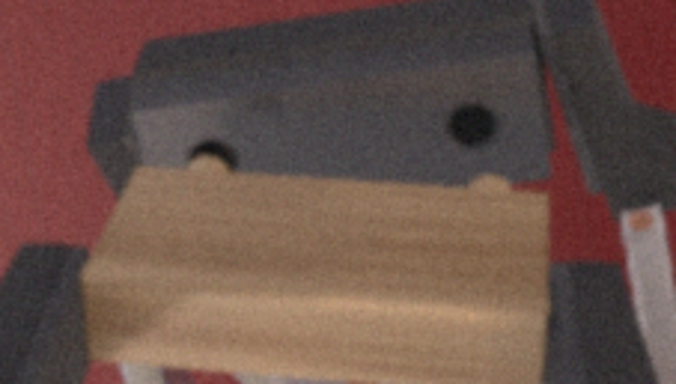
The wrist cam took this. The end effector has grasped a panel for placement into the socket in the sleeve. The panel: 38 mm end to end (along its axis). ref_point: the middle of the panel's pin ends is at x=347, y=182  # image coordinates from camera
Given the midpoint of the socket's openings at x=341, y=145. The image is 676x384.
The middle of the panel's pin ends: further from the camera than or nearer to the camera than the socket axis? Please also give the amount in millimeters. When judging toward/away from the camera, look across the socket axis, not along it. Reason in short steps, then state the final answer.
Leading end at x=347, y=182, socket at x=341, y=145
Gap along the axis ≈ 15.1 mm
Pushed straight in, it lands at x=352, y=134
Its miss has a component of 12.3 px nearer to the camera
Scale that way ≈ 5.67 px/mm
Offset = 12.3 / 5.67 = 2.2 mm
Final answer: 2.2 mm nearer
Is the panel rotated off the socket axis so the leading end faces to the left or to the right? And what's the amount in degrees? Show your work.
Leading end at x=347, y=182
30 mm back along its center line: x=319, y=300
If it were straight, that would be at x=336, y=298
The difference has a component of 16.8 px to the left
At about 7.87 px/mm, that's 16.8 / 7.87 = 2.1 mm
Its tail end leans asin(2.1 / 30) = 4° that way, so its leading end points to the right
Final answer: 4 degrees right
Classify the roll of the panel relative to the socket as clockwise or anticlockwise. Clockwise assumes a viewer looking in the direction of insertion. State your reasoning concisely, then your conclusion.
Across its leading end, its midline runs from x=189, y=171 to x=510, y=193
Matched to the socket, that would run from x=193, y=197 to x=509, y=166
So it's rolled about 11° clockwise
Final answer: clockwise
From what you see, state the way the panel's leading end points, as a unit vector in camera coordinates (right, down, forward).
[0.13, -0.44, 0.89]
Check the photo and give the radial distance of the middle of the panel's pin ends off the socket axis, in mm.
2.7
